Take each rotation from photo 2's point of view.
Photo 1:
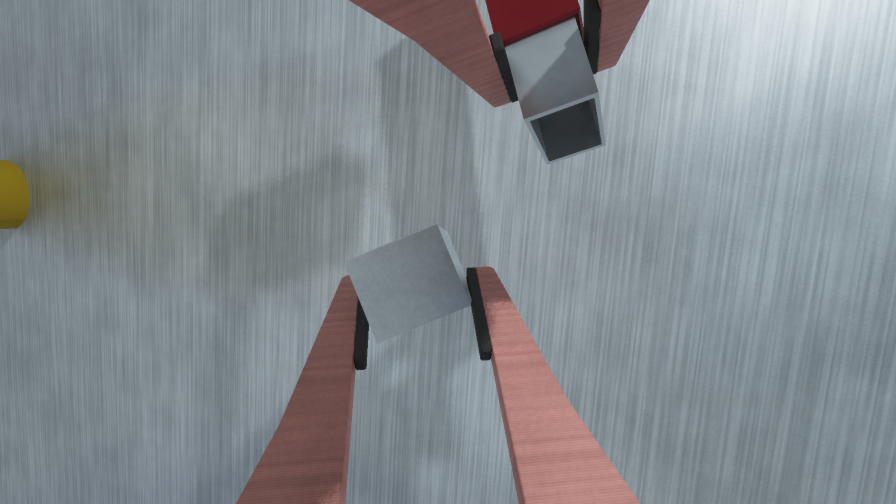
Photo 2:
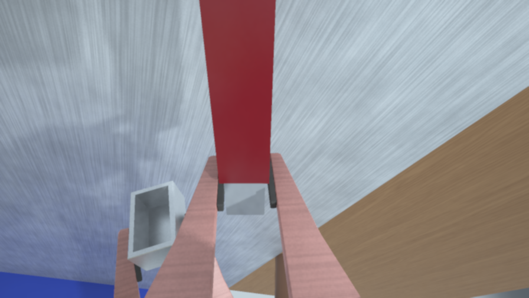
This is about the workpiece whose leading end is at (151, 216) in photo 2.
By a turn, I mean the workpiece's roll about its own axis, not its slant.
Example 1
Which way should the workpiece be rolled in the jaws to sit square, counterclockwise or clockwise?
counterclockwise
